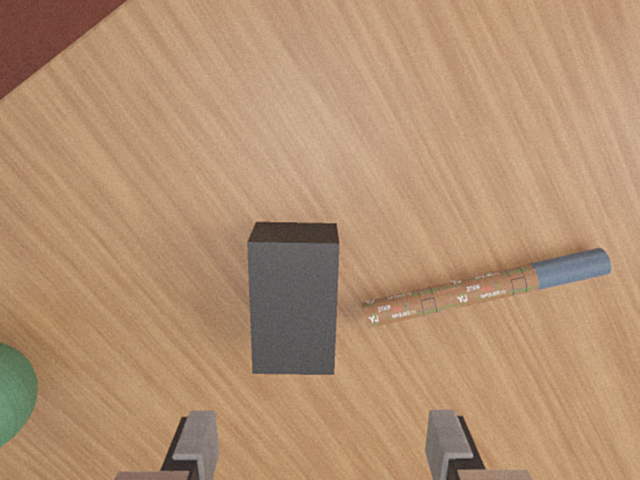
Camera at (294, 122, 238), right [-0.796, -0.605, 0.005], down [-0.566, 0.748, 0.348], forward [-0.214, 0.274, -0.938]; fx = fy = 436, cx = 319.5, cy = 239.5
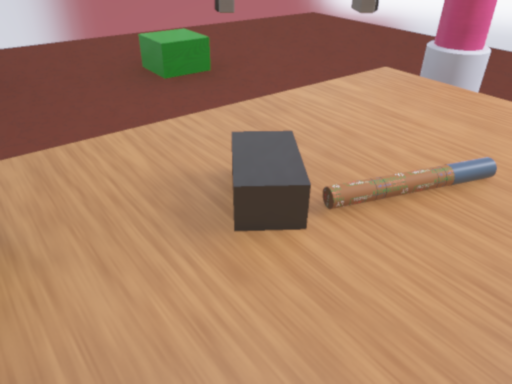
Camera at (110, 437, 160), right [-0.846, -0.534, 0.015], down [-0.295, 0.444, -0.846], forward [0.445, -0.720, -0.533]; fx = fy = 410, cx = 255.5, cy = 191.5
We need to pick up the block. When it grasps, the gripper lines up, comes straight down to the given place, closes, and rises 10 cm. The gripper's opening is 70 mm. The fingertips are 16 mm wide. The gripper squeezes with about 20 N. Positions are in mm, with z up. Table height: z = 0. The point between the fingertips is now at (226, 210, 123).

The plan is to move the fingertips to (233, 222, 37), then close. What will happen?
The fingers miss it, and close on air.
